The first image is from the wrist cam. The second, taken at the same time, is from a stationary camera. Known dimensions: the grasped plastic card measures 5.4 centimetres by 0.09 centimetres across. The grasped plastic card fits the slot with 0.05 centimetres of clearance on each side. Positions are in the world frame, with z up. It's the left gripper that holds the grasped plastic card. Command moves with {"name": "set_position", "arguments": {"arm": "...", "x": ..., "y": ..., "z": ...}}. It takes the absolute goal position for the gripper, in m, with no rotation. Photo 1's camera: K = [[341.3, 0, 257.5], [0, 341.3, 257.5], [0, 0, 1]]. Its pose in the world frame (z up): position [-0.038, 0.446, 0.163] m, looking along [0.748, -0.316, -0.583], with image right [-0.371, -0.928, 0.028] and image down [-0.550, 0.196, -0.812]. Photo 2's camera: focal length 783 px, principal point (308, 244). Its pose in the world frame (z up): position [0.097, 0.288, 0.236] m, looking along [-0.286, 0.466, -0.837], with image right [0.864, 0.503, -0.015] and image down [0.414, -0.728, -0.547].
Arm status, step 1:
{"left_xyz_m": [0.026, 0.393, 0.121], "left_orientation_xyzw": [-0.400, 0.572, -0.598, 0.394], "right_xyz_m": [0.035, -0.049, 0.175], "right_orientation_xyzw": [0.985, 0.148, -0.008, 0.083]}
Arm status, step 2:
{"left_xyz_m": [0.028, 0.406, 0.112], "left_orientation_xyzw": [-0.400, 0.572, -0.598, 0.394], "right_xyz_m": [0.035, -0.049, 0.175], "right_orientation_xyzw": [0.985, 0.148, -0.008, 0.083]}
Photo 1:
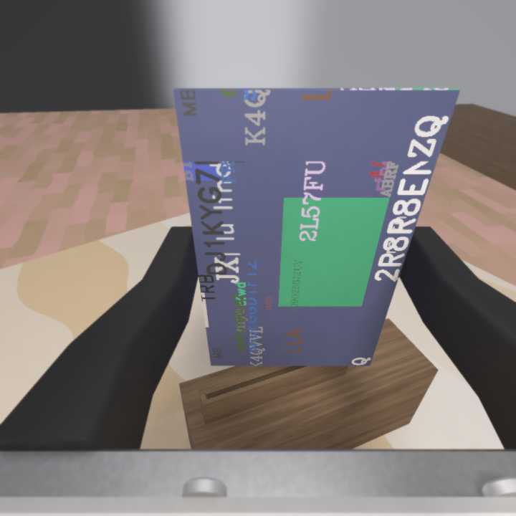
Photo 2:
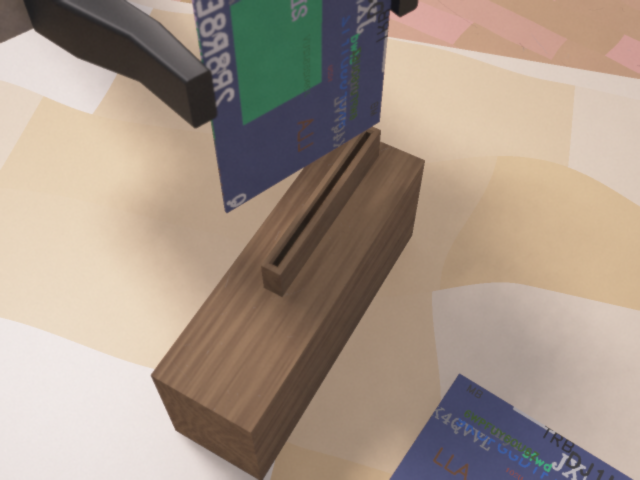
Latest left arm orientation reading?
[-0.400, 0.572, -0.598, 0.394]
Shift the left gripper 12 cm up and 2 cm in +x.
{"name": "set_position", "arguments": {"arm": "left", "x": 0.048, "y": 0.406, "z": 0.232}}
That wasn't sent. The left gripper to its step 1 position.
{"name": "set_position", "arguments": {"arm": "left", "x": 0.026, "y": 0.393, "z": 0.121}}
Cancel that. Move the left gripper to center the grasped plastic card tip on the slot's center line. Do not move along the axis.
{"name": "set_position", "arguments": {"arm": "left", "x": 0.034, "y": 0.407, "z": 0.112}}
